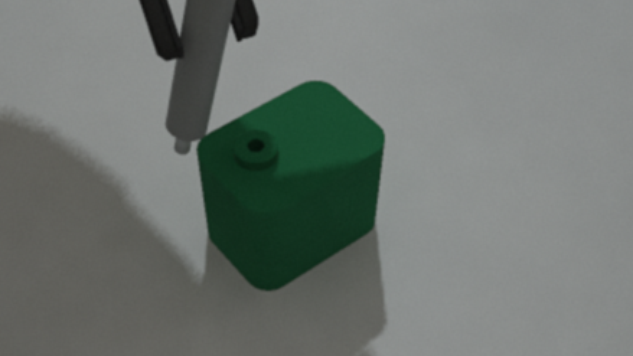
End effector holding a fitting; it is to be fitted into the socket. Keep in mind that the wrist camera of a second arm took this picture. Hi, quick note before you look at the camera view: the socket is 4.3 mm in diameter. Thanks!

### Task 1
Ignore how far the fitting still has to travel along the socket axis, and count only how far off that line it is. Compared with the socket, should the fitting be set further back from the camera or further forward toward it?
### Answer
Further back

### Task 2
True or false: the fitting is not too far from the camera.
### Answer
True

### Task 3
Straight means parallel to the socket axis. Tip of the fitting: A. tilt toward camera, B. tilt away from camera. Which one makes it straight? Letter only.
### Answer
B

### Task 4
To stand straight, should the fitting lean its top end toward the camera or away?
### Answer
toward

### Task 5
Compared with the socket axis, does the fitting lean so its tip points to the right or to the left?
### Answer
left

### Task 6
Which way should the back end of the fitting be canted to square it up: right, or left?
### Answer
It should be canted left.

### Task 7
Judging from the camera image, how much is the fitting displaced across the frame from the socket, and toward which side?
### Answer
18 mm toward the left

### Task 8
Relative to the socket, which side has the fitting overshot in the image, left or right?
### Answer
Left
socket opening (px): (255, 145)
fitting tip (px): (181, 149)
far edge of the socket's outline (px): (254, 138)
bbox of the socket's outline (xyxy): [246, 138, 264, 151]
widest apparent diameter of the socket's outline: 18 px
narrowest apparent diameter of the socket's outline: 13 px
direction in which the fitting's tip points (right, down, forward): [-0.24, 0.60, 0.76]
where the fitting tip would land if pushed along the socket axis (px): (183, 162)
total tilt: 15 degrees
